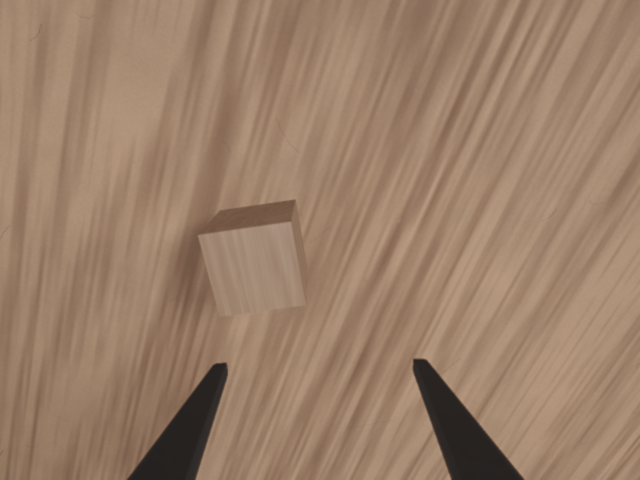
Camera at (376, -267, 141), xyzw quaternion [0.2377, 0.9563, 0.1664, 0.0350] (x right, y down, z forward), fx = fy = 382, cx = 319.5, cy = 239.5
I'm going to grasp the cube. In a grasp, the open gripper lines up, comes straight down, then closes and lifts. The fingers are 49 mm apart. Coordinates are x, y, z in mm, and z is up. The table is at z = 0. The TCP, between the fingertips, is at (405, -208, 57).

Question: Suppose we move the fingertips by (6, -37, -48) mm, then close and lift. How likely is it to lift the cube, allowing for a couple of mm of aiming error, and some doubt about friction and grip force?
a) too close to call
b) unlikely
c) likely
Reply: a

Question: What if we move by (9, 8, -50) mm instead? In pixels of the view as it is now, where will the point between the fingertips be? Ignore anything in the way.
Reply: (307, 308)

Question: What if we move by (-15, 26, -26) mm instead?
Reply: (392, 355)

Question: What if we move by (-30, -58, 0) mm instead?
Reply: (317, 103)

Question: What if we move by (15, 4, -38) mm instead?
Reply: (288, 323)
